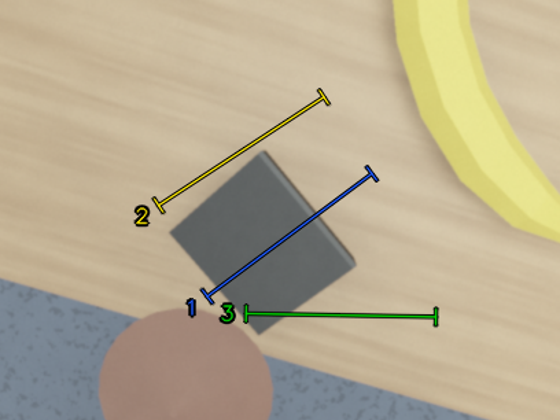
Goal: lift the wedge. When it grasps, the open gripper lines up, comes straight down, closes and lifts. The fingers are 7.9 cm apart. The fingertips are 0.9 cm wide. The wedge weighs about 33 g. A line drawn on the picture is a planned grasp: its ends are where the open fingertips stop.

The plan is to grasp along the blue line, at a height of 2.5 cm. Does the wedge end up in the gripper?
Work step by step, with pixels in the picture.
Open fingertips: [207, 296] and [371, 173]
Way in: clear.
Between the pads: nothing. They close 0.4 cm short of it.
Answer: No.
